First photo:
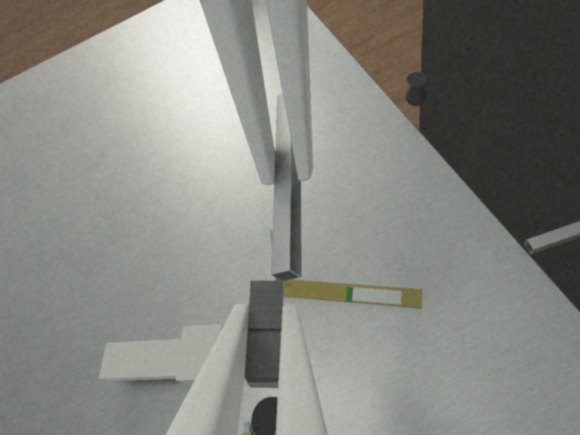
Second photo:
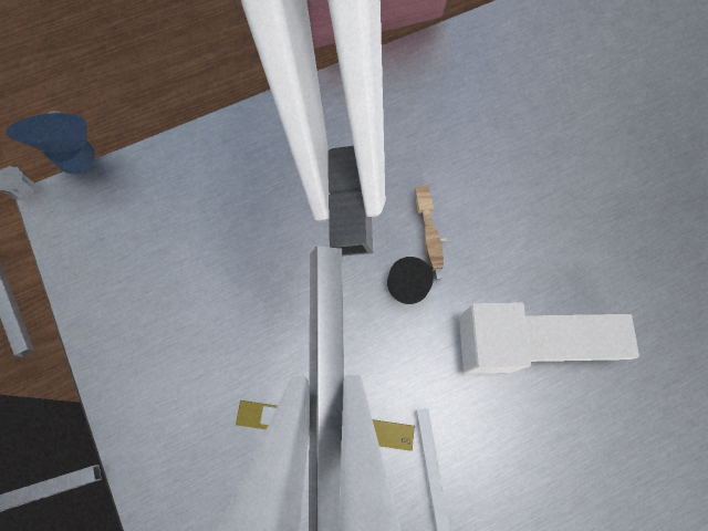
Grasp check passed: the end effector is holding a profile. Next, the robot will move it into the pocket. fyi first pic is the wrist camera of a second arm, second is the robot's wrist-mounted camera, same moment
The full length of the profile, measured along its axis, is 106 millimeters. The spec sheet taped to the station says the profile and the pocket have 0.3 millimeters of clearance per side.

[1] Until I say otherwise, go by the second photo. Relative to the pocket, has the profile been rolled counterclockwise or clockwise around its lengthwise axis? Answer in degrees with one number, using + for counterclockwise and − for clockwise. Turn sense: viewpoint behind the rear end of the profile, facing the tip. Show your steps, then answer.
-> Across its tip, its midline runs from (313, 250) to (338, 252)
Matched to the pocket, that would run from (313, 252) to (338, 250)
So it's rolled about 33° clockwise
=> -33

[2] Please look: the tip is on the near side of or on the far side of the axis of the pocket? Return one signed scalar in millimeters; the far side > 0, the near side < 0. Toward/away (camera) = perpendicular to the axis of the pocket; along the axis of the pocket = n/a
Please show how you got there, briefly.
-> The second photo: tip at (325, 251), pocket at (351, 250)
The first photo: tip at (286, 276), pocket at (267, 287)
Let g be the gap along the axis, d the offset away from the second photo's camera, and s the offset to the right in the second photo
s ≈ -10.0 mm
In the second photo it looks 0.3 mm out along the axis: 0.96 g + 0.29 d + 0.01 s = 0.3
In the first photo it looks 4.9 mm out along the axis: 0.92 g - 0.37 d - 0.11 s = 4.9
Solving: g = 2.0 mm, d = -5.3 mm
=> -5.3

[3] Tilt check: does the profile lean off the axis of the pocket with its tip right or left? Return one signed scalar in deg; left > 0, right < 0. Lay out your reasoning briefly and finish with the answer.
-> Tip at (325, 251)
50 mm back along its center line: (326, 387)
If it were straight, that would be at (327, 388)
The difference has a component of 1.3 px left
At about 2.87 px/mm, that's 1.3 / 2.87 = 0.5 mm
Its rear end leans asin(0.5 / 50) = 1° that way, so its tip points right
=> -1

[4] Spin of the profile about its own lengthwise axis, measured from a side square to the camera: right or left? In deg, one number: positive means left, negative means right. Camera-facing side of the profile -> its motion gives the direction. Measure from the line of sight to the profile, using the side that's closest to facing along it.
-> -18

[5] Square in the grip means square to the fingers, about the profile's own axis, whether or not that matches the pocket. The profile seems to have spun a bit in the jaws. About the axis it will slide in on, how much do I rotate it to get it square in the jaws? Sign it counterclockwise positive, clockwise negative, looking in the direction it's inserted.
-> 21°

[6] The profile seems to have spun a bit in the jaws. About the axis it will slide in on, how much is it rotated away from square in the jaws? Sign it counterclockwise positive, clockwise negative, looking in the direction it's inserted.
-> -21°

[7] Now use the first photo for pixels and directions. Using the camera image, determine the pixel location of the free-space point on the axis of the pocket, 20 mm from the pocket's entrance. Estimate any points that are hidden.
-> (269, 247)

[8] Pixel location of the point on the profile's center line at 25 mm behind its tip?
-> (287, 225)

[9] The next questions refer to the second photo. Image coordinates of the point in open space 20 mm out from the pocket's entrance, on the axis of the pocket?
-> (353, 300)

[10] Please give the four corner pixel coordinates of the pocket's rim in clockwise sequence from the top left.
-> (335, 247), (362, 244), (367, 252), (341, 254)

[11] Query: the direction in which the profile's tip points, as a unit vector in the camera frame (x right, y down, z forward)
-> [-0.02, -0.96, 0.29]

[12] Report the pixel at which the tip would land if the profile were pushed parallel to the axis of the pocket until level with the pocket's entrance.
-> (325, 246)

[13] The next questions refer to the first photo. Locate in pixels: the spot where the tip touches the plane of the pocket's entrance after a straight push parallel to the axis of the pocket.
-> (286, 280)

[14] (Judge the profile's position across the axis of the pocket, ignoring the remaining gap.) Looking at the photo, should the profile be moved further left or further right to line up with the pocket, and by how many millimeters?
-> Further left, 8.1 mm

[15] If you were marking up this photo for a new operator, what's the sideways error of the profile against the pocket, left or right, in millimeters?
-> Right, 8.1 mm

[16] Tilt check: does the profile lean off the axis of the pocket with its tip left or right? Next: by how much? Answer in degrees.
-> 0°
